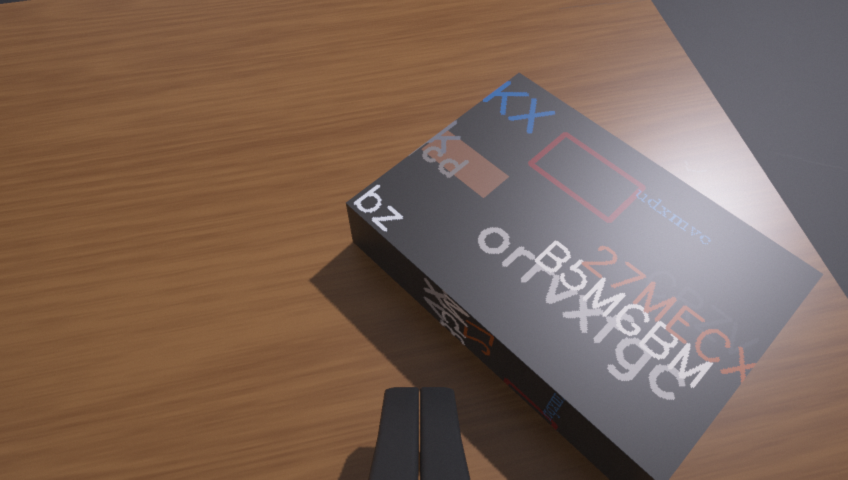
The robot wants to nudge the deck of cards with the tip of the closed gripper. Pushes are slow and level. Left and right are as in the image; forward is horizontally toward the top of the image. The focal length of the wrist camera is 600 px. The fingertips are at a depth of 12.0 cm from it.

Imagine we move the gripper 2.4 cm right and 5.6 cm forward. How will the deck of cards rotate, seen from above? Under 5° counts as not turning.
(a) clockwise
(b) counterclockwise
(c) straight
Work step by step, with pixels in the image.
The push goes from [419, 397] to [514, 177].
In the image, it goes mostly up.
The center of mass is at [568, 256]. Projected to the push's height, it's at [570, 251].
The push's line passes left of the center of mass.
Pushing up, left of the center of mass, turns it clockwise.
Answer: a

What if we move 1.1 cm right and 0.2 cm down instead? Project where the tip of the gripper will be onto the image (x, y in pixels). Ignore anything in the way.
[474, 399]

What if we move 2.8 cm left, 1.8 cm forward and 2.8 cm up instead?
[261, 247]

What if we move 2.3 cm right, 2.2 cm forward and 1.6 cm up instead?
[536, 262]

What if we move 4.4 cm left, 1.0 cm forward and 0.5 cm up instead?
[200, 341]

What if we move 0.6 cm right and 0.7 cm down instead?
[446, 408]
